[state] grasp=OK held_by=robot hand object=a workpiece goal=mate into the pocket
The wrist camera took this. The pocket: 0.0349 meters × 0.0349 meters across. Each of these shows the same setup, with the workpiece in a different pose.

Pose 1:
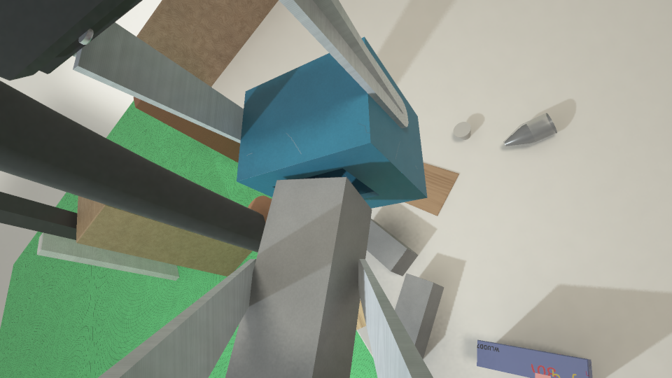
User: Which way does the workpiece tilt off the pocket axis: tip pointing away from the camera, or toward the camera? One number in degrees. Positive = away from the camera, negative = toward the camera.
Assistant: 3

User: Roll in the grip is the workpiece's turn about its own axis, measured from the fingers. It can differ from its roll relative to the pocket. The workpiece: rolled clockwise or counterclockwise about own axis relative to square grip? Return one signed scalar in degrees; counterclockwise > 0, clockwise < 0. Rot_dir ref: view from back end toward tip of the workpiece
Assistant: 24

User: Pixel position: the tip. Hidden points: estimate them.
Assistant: (326, 195)

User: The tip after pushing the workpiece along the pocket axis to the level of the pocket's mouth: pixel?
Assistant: (326, 183)

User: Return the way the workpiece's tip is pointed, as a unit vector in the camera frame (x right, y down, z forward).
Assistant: [0.17, -0.90, 0.40]

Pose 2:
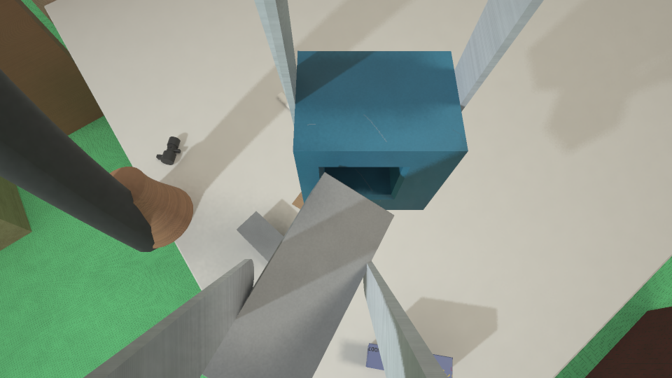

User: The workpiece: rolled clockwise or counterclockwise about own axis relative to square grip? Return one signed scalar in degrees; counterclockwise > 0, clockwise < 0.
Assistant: -14

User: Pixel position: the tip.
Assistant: (349, 201)

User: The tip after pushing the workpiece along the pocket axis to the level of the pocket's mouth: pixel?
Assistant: (348, 181)

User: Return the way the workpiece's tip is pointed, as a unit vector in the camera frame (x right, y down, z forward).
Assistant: [0.48, -0.82, 0.30]

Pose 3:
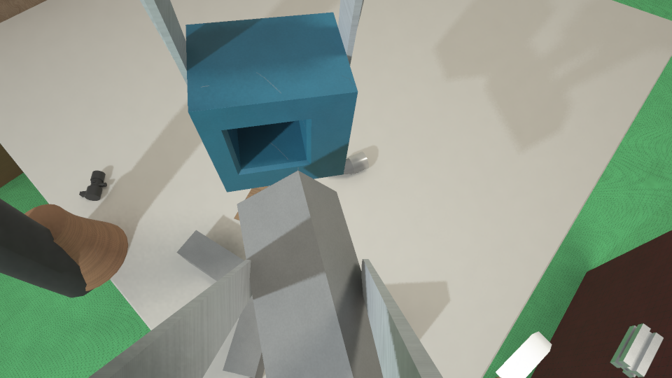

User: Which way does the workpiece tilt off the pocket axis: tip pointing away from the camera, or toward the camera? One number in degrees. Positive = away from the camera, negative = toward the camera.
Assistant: 0

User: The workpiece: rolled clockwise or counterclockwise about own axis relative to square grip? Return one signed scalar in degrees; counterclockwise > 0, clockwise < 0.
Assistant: 30

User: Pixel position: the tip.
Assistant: (289, 197)

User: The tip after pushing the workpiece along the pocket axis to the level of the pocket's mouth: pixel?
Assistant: (281, 152)

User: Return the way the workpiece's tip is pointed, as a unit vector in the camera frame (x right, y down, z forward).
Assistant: [-0.26, -0.87, 0.42]

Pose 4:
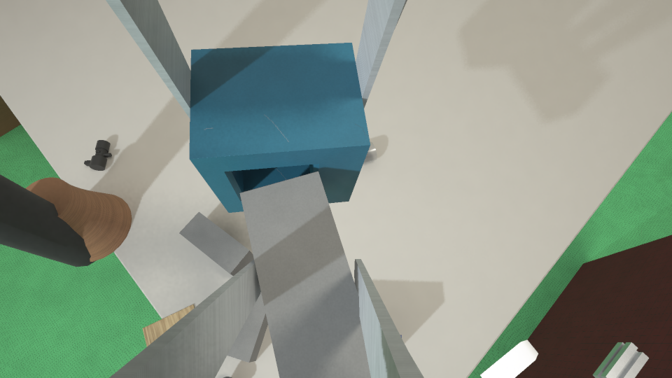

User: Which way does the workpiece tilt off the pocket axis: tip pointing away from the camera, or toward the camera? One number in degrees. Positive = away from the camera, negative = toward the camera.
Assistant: 5

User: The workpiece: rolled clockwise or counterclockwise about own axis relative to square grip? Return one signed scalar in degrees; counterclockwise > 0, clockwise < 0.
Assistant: 1

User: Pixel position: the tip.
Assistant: (285, 197)

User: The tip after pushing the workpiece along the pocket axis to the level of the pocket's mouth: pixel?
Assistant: (283, 184)

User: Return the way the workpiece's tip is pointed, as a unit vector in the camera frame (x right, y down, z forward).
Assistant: [-0.29, -0.88, 0.38]

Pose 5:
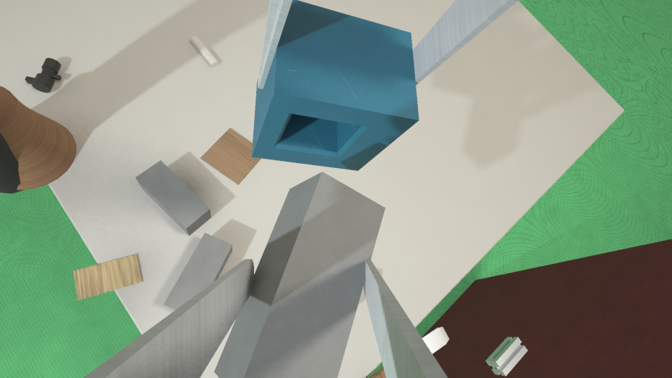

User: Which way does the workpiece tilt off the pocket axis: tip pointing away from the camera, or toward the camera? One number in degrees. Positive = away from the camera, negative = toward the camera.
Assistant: 6

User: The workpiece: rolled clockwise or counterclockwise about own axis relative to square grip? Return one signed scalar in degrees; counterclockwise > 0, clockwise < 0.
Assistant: -31

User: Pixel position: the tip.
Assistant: (335, 197)

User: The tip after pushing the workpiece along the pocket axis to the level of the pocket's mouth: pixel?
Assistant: (334, 130)

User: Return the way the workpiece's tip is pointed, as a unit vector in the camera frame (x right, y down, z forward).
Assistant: [0.31, -0.87, 0.39]

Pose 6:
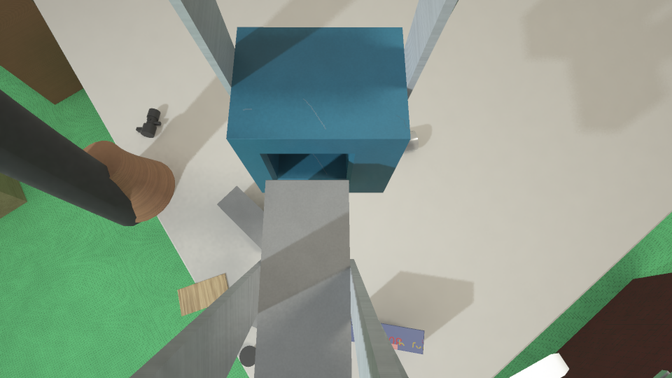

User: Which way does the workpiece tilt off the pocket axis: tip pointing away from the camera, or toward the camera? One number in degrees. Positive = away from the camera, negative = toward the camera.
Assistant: 0

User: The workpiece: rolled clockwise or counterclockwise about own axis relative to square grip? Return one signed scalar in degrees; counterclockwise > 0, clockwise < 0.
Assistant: 0

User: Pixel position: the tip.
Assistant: (309, 191)

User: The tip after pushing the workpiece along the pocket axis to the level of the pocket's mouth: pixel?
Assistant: (310, 170)

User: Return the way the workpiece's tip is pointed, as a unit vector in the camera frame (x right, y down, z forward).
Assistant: [0.00, -0.96, 0.29]

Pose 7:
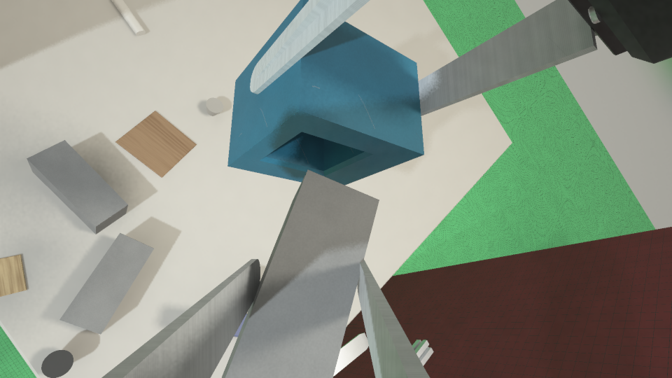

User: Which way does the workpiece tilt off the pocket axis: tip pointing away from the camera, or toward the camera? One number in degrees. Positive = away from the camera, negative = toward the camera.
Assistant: 13

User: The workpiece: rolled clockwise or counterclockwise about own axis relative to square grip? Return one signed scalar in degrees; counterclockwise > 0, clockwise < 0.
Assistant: -17

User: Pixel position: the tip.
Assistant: (332, 199)

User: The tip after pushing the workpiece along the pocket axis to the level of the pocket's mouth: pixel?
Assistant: (332, 160)

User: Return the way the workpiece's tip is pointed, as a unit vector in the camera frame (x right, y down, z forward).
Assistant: [0.29, -0.83, 0.47]

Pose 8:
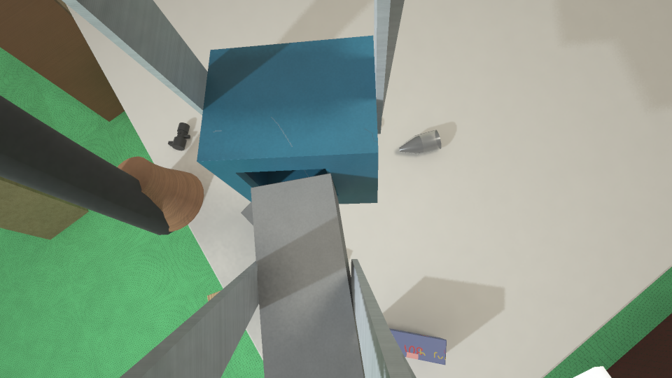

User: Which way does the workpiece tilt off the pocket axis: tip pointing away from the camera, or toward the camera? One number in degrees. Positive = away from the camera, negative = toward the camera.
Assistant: 5

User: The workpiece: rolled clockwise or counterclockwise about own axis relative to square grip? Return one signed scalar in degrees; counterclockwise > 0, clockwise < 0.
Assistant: 6

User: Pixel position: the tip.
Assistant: (298, 193)

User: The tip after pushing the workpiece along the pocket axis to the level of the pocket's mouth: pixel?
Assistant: (298, 185)

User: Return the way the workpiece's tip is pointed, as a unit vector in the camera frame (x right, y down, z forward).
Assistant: [-0.15, -0.93, 0.35]
